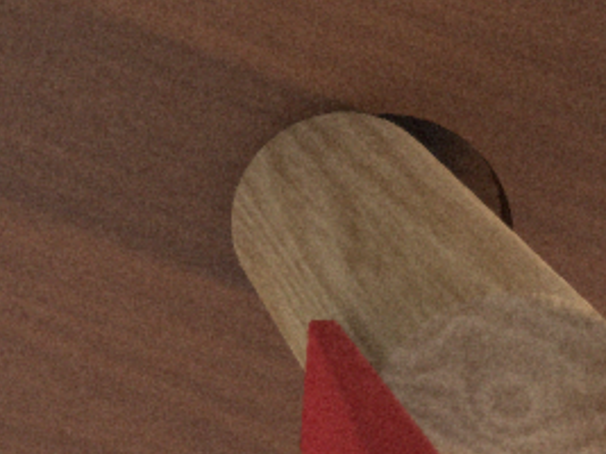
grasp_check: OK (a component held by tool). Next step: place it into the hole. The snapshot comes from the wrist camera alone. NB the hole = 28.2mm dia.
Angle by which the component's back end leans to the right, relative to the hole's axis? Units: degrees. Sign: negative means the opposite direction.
6

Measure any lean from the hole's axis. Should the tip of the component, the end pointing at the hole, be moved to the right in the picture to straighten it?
Yes

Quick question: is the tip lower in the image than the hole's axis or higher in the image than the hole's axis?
higher

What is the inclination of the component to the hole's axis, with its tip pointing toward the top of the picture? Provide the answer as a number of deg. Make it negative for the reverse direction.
3
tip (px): (337,216)
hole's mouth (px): (379,242)
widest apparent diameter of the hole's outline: 267 px
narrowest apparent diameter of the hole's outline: 250 px
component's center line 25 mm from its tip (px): (392,284)
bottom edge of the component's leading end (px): (330,318)
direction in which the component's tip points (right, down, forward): [0.00, -0.32, 0.95]
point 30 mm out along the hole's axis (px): (417,314)
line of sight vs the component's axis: 20°
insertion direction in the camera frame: [0.11, -0.27, 0.96]
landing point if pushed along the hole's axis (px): (336,213)
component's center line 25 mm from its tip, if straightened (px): (364,273)
